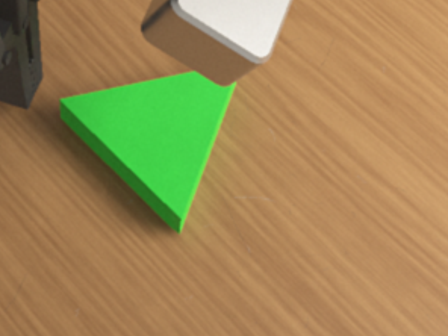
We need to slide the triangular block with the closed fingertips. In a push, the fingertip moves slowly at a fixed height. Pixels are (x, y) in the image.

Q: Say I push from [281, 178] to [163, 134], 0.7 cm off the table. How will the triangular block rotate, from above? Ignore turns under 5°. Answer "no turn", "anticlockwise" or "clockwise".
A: no turn
